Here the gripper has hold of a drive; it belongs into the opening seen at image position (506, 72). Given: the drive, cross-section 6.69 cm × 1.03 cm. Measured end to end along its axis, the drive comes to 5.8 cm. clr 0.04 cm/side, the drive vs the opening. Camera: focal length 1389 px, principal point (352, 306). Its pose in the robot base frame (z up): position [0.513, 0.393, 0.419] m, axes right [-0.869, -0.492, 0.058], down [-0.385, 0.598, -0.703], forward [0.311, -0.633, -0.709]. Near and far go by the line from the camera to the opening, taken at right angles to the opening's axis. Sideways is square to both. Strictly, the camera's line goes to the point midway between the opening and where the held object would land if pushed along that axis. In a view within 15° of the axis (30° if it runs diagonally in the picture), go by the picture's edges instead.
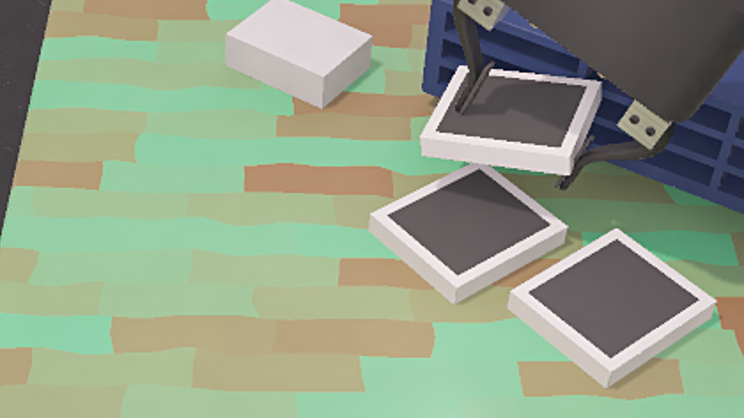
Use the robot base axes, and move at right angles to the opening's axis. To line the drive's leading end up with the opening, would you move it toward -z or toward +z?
-z

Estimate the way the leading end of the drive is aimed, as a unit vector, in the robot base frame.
[0.15, -0.99, 0.01]

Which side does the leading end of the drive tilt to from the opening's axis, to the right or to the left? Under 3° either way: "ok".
Left

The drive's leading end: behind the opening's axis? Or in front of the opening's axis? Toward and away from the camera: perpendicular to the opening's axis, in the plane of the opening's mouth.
In front

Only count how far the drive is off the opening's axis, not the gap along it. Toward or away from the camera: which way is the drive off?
Toward the camera

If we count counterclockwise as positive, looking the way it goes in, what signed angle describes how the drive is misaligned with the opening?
10°

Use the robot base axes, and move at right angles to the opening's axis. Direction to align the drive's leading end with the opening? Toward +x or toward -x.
+x

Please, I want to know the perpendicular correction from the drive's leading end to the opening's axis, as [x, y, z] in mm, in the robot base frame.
[14.6, 0.0, -4.2]

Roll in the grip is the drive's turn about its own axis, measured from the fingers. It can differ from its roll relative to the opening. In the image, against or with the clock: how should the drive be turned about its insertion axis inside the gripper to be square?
with the clock

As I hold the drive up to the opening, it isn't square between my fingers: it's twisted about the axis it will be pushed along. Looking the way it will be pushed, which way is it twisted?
Counterclockwise

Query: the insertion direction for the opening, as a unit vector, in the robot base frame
[0.00, -1.00, 0.00]

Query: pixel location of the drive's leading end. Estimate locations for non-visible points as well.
(529, 82)

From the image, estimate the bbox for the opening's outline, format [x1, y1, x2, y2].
[440, 38, 574, 106]

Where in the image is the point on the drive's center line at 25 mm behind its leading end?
(514, 113)

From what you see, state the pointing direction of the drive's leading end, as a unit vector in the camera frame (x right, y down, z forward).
[0.35, -0.66, 0.66]

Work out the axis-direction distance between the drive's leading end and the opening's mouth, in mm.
6.9

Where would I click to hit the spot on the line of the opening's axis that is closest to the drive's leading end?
(499, 79)

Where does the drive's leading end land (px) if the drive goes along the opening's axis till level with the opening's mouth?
(535, 75)

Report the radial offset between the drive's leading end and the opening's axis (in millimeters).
15.2
